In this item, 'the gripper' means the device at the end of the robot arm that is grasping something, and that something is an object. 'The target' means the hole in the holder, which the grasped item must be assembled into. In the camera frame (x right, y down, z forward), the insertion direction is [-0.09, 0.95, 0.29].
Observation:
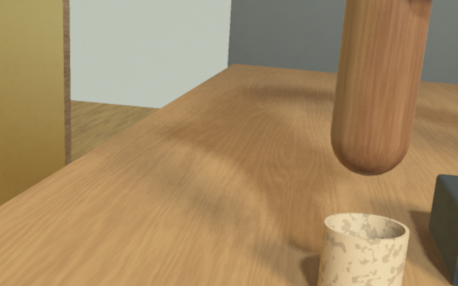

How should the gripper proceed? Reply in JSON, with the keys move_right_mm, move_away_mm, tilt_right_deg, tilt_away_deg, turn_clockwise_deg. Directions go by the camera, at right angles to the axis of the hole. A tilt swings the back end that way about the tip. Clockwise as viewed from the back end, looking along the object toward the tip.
{"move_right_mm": 2.9, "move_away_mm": 2.9, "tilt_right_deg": -1, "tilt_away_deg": 2, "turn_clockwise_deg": 0}
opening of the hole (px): (366, 225)
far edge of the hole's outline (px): (367, 214)
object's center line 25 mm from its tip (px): (374, 101)
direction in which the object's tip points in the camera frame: [-0.09, 0.94, 0.33]
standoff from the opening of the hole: 20 mm
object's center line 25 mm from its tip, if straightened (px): (374, 101)
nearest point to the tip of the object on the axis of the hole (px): (373, 173)
